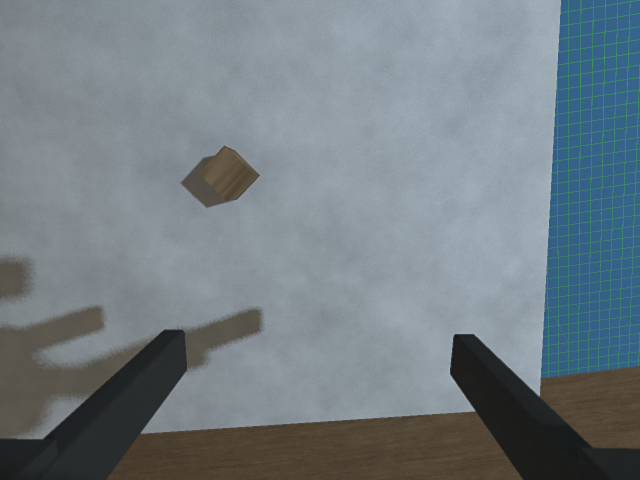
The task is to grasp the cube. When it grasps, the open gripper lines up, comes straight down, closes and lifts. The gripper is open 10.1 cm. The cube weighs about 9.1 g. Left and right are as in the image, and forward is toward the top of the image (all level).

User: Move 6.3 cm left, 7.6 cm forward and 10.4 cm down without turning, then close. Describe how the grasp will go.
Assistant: It's held firmly, and lifts cleanly.
